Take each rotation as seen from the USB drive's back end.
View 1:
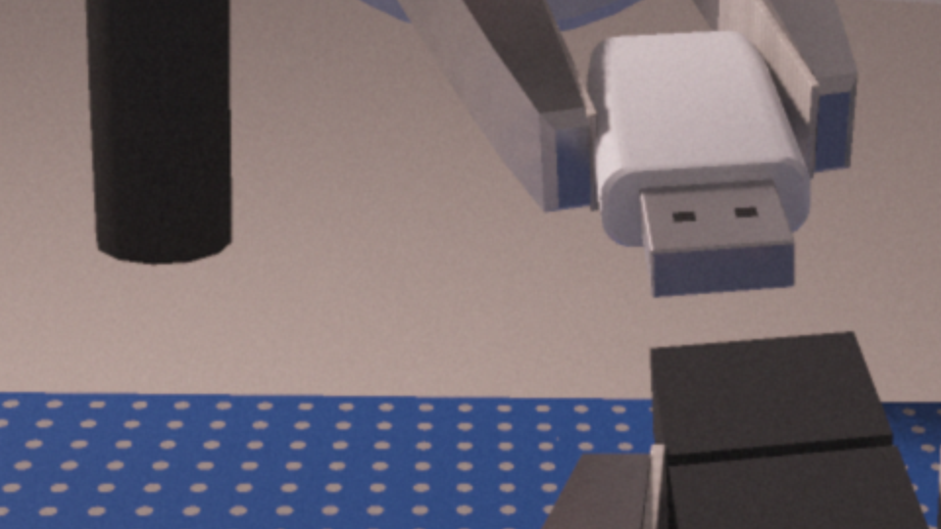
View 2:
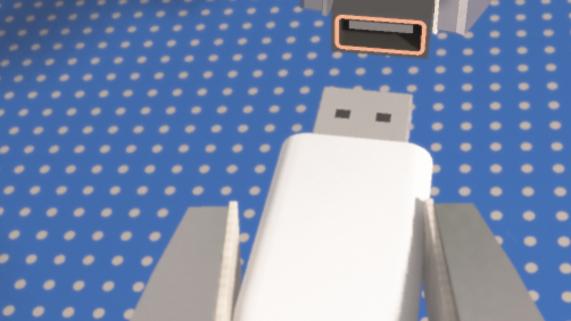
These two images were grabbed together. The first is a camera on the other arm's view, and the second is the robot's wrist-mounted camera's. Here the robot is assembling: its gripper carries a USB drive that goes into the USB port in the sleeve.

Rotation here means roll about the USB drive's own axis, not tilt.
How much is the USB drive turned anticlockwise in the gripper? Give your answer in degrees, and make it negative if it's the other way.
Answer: 0
